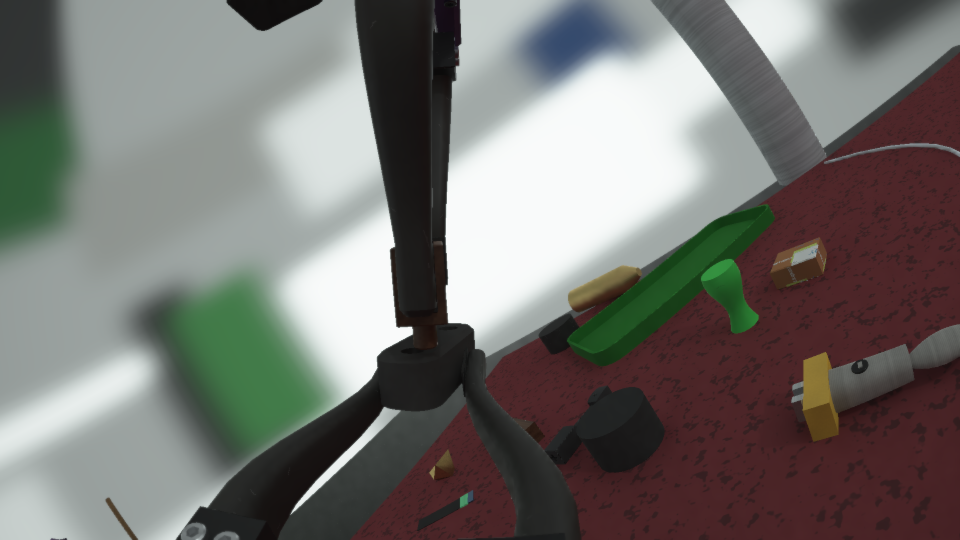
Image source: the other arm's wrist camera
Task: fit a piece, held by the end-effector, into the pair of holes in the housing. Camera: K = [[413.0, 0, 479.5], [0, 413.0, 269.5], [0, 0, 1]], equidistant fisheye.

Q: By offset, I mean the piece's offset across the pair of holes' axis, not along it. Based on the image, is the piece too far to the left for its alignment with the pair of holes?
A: Yes
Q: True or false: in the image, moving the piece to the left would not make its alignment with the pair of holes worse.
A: False
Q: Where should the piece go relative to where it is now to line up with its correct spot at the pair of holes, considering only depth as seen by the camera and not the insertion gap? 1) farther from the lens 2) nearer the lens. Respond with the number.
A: 1
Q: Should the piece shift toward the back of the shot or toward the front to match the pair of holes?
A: Toward the back
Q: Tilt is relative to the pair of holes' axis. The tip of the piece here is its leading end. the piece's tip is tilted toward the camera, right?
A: no
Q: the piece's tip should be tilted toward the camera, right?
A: yes
